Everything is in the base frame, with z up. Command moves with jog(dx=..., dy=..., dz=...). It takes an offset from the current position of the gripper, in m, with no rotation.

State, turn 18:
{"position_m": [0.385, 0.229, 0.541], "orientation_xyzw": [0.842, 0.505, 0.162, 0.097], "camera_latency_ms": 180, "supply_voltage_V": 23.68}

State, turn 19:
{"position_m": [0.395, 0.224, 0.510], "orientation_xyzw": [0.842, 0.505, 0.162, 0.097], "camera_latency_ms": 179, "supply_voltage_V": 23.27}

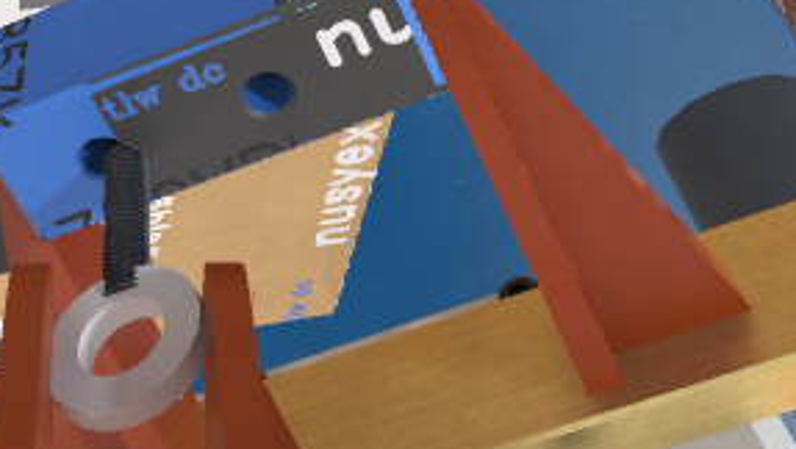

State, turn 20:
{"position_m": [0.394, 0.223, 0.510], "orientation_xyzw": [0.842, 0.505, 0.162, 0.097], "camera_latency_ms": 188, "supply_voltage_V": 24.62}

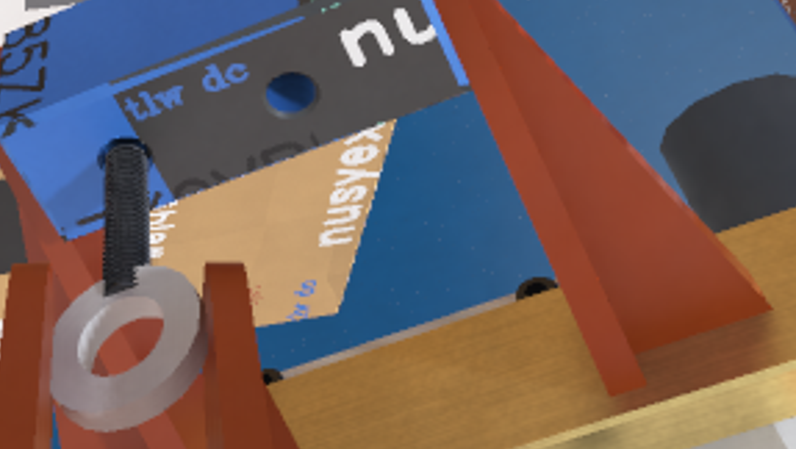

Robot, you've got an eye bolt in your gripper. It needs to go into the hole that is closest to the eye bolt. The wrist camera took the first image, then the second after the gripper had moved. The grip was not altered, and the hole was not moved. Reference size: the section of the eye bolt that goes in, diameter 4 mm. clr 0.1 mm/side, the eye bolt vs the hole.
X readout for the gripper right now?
0.394 m
